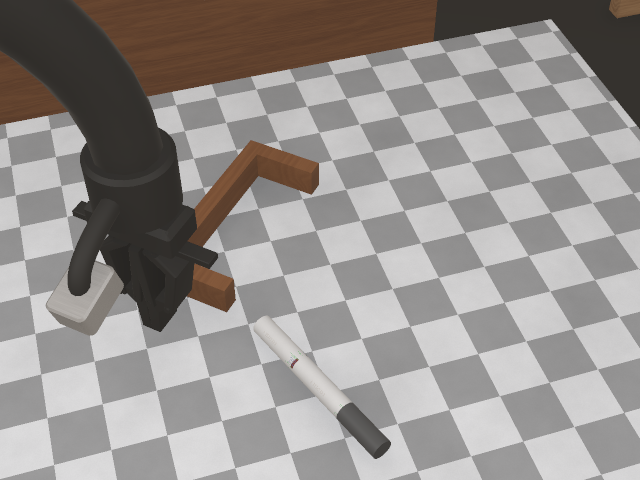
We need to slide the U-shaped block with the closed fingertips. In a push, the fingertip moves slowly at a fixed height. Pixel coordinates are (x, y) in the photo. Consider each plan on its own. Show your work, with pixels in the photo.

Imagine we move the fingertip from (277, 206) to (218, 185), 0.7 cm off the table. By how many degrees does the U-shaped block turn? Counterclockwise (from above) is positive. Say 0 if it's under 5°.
Center of mass: (225, 216)
Looking along the push, its line passes 3.4 cm right of the center of mass.
Pushing on the right turns it counterclockwise.
Answer: 18

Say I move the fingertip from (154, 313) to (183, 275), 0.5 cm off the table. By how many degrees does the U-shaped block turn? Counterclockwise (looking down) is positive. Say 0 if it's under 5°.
Center of mass: (225, 216)
Looking along the push, its line passes 0.1 cm left of the center of mass.
That leaves almost no lever to turn it.
Answer: 0

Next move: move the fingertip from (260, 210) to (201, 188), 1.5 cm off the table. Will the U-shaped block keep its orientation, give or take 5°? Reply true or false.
Center of mass: (225, 216)
Looking along the push, its line passes 1.7 cm right of the center of mass.
Pushing on the right turns it counterclockwise.
Answer: false

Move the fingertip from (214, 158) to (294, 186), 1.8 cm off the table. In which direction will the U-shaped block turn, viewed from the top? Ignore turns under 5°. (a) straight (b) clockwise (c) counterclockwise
Center of mass: (225, 216)
Looking along the push, its line passes 5.3 cm left of the center of mass.
Pushing on the left turns it clockwise.
Answer: b

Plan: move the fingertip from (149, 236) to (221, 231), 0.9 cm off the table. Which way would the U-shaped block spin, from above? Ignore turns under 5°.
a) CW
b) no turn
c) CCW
Center of mass: (225, 216)
Looking along the push, its line passes 1.4 cm right of the center of mass.
Pushing on the right turns it counterclockwise.
Answer: c

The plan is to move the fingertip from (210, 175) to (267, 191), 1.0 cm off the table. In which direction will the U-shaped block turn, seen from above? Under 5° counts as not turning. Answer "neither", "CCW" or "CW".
Center of mass: (225, 216)
Looking along the push, its line passes 4.3 cm left of the center of mass.
Pushing on the left turns it clockwise.
Answer: CW

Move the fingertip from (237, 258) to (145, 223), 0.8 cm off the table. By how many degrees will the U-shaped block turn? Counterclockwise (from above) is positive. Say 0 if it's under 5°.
Center of mass: (225, 216)
Looking along the push, its line passes 3.3 cm left of the center of mass.
Pushing on the left turns it clockwise.
Answer: -33

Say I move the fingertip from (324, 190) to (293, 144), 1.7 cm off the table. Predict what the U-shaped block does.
Center of mass: (225, 216)
Looking along the push, its line passes 8.6 cm right of the center of mass.
Pushing on the right turns it counterclockwise.
Answer: It slides, and turns counterclockwise by about 20° (seen from above).
